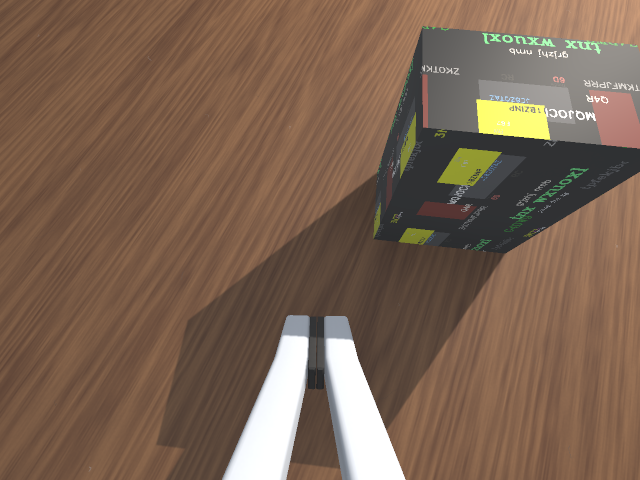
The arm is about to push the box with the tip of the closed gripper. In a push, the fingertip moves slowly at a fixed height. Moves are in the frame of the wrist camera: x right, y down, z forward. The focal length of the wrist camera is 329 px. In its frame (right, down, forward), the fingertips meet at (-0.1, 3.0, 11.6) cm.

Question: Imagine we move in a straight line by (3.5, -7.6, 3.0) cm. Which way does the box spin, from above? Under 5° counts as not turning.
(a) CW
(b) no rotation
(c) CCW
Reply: a

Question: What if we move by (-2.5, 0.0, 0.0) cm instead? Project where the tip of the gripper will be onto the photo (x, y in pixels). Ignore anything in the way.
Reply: (245, 326)

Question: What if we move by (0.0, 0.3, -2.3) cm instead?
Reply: (316, 359)

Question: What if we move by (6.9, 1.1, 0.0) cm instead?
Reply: (512, 356)
